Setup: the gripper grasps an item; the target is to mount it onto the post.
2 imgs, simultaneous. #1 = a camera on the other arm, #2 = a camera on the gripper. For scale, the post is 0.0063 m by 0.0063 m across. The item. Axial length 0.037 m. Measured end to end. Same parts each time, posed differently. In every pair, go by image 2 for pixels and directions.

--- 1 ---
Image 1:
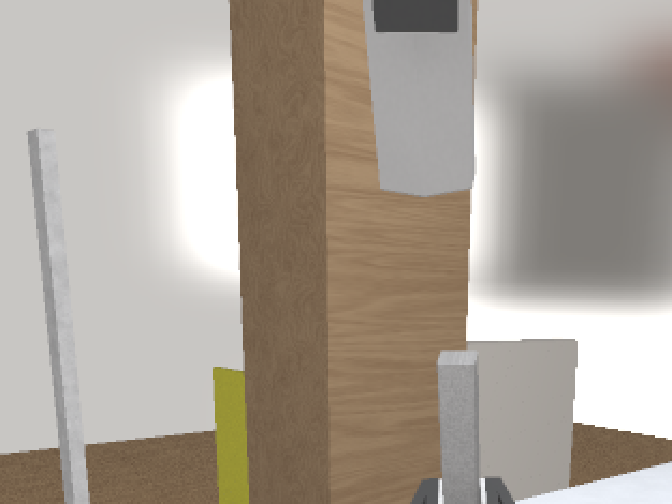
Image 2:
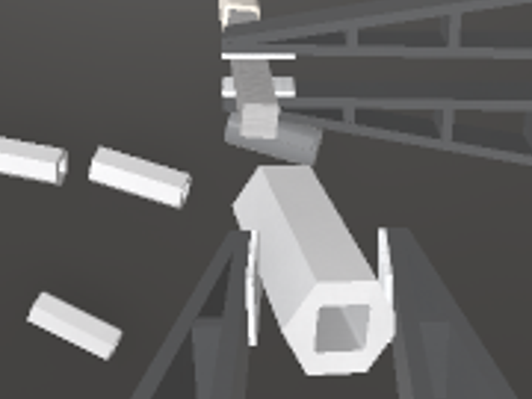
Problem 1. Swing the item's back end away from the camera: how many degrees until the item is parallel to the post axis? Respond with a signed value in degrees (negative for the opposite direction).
-2
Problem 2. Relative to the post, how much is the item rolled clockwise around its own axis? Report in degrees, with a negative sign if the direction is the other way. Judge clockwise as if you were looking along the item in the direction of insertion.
-2
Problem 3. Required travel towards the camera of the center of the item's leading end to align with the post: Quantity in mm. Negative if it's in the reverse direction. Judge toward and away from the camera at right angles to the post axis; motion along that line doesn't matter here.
4
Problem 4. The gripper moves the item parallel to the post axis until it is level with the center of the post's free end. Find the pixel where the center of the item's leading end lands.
[267, 139]

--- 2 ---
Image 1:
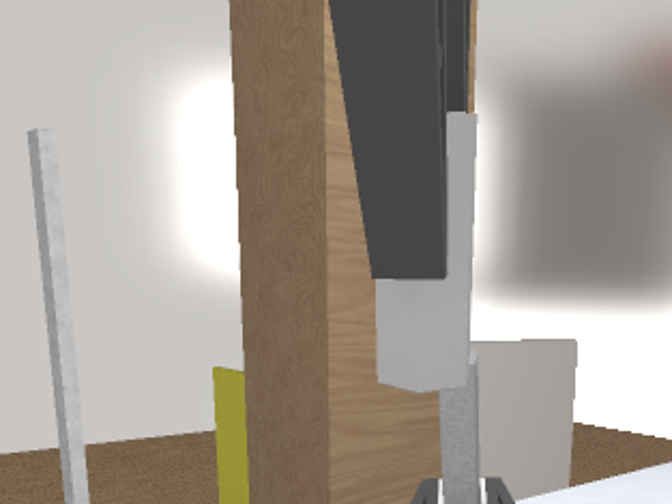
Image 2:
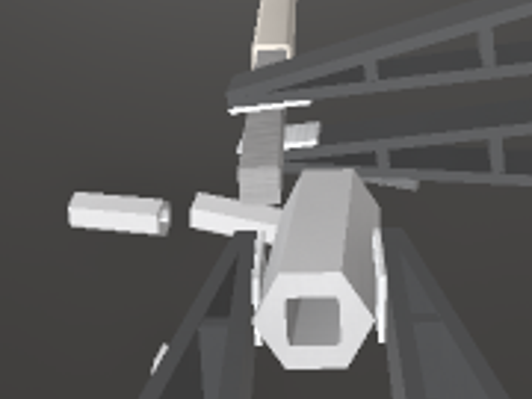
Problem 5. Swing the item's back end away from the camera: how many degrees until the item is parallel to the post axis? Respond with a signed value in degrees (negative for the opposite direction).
2
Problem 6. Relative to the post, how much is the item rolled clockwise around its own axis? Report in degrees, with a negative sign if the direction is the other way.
-1
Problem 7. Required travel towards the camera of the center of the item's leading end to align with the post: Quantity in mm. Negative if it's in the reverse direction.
3
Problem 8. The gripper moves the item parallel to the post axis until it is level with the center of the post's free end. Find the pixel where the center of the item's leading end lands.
[330, 207]

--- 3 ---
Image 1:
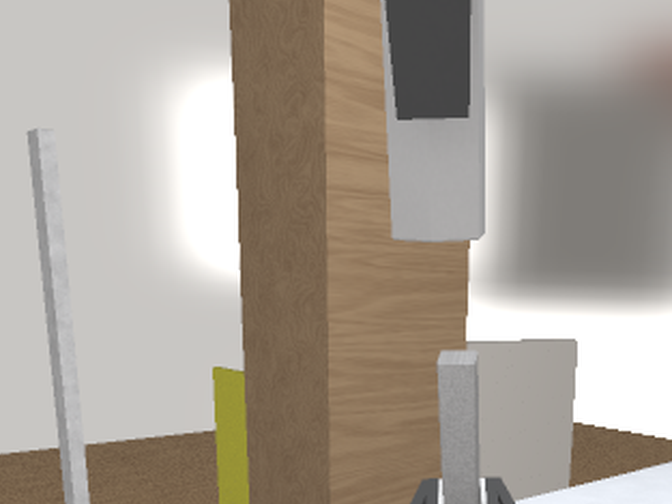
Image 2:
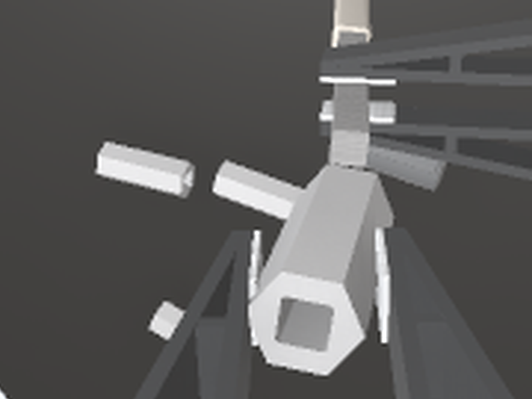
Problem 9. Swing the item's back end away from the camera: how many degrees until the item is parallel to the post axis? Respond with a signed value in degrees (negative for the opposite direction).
1
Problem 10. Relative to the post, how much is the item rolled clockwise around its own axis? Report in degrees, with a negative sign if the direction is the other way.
2
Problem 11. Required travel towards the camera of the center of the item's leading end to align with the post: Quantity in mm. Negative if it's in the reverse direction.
2
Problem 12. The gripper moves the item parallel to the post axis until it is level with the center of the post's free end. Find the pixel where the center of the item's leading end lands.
[346, 160]

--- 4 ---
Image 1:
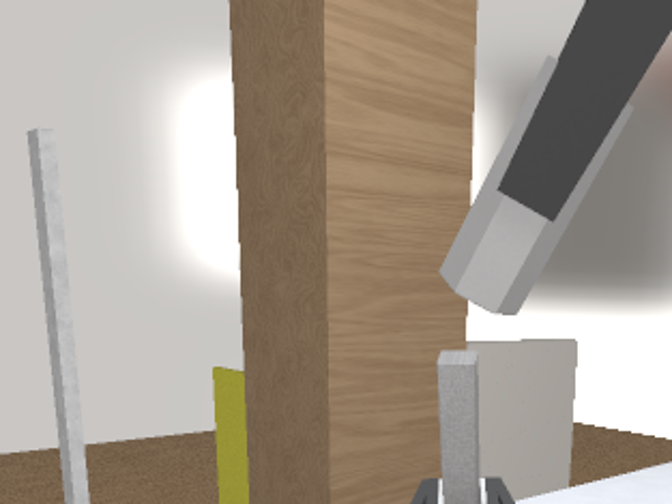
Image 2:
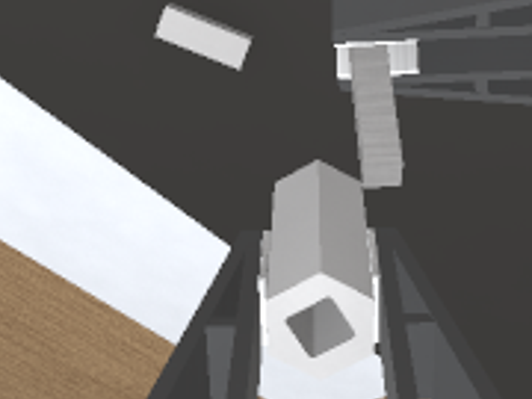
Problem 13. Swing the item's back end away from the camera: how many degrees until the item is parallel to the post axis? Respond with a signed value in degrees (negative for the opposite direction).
29
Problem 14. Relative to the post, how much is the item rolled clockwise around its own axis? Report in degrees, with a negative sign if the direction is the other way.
-29
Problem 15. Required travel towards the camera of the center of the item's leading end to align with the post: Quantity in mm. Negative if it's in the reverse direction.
-3
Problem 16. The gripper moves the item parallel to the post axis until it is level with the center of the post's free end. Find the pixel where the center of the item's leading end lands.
[315, 167]

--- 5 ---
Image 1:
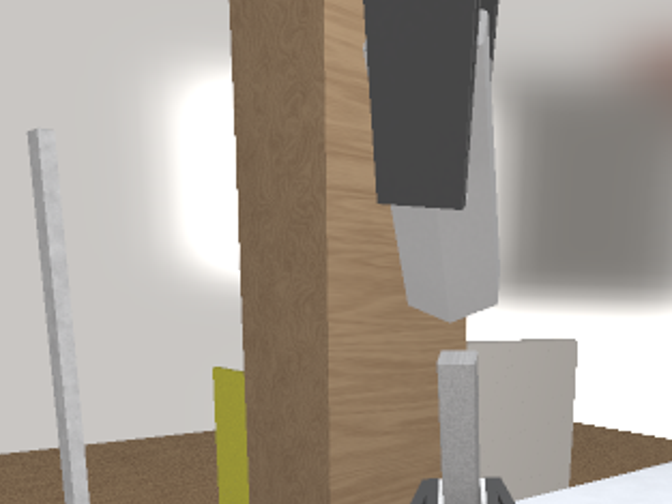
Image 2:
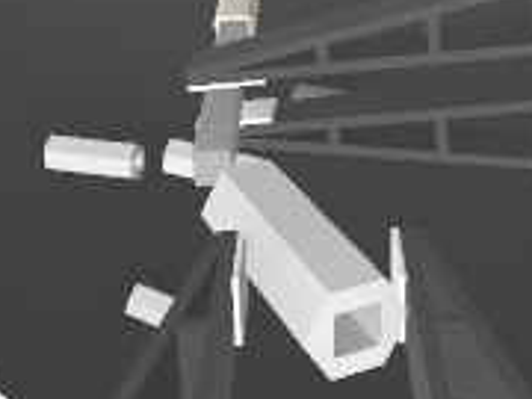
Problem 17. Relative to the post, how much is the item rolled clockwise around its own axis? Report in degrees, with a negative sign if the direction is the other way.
0
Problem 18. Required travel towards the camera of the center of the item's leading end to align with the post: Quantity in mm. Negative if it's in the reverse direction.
-2
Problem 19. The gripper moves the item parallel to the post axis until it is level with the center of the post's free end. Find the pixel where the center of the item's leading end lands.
[250, 164]

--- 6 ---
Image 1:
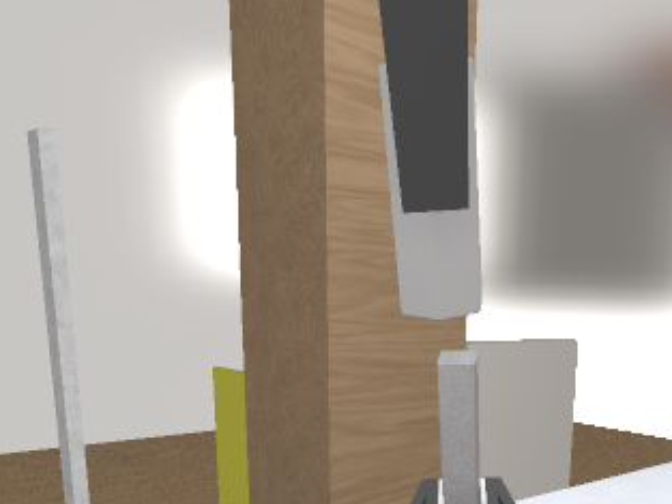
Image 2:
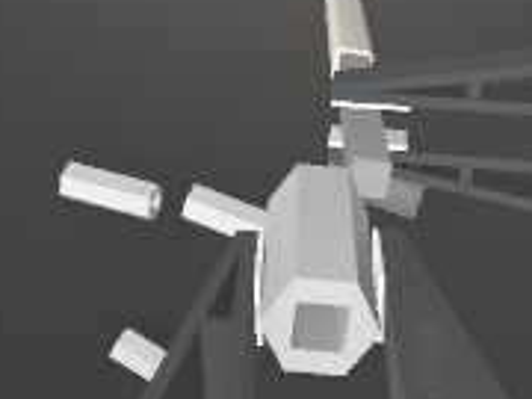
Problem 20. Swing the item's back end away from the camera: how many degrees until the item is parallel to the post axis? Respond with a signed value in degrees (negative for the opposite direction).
-1
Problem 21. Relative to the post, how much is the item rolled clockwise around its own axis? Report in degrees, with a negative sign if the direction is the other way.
-2
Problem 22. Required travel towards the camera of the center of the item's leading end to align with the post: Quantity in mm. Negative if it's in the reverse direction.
1
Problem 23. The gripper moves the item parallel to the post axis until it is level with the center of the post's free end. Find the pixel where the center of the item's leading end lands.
[317, 190]
